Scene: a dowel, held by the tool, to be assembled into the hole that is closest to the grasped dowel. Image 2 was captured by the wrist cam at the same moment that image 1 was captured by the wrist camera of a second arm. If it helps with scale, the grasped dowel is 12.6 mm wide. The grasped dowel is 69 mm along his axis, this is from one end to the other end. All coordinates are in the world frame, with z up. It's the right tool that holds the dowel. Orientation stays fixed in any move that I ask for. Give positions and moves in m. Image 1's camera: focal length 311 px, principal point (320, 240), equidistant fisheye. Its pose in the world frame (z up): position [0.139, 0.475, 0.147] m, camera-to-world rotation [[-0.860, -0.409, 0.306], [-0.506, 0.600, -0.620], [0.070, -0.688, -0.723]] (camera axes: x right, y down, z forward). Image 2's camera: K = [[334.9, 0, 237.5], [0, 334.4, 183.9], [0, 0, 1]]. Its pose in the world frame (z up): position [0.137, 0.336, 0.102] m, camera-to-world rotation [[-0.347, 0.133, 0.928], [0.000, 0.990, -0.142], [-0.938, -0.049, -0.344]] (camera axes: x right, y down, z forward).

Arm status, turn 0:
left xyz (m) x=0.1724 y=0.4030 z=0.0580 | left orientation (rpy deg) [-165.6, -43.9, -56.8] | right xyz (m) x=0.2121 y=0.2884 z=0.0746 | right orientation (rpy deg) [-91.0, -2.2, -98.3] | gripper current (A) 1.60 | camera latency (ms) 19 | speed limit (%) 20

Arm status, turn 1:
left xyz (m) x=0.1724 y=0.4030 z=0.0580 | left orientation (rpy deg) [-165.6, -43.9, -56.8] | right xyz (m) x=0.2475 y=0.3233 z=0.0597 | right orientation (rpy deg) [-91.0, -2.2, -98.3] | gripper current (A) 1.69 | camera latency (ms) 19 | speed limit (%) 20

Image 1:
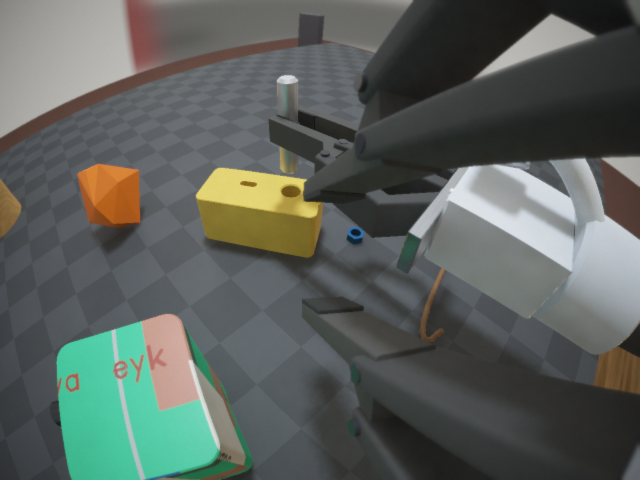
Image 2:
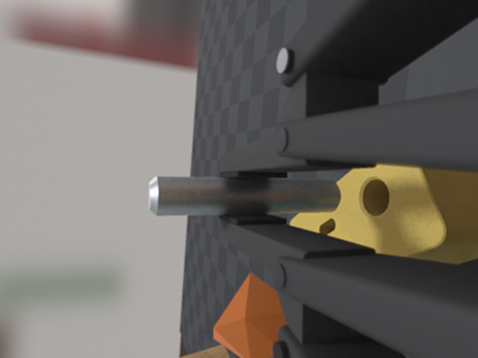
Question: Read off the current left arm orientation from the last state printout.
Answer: [-165.6, -43.9, -56.8]
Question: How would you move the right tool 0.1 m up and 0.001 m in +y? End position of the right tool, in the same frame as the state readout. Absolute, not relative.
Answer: x=0.2475 y=0.3243 z=0.1597
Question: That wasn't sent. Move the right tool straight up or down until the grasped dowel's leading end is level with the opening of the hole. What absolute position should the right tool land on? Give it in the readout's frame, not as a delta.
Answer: x=0.2475 y=0.3233 z=0.0423
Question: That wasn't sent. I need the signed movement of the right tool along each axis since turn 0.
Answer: x=0.0354 y=0.0349 z=-0.0149
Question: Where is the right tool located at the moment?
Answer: x=0.2475 y=0.3233 z=0.0597
